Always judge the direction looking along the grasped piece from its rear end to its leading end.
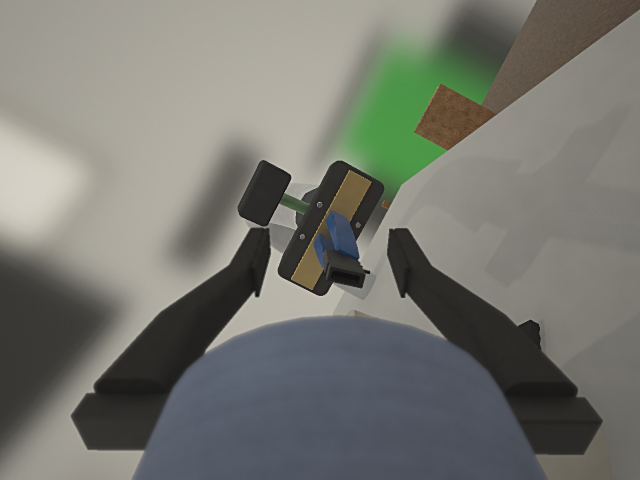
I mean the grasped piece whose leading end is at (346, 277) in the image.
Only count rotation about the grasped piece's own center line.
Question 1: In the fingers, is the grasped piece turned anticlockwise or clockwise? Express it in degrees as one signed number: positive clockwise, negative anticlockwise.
15.0
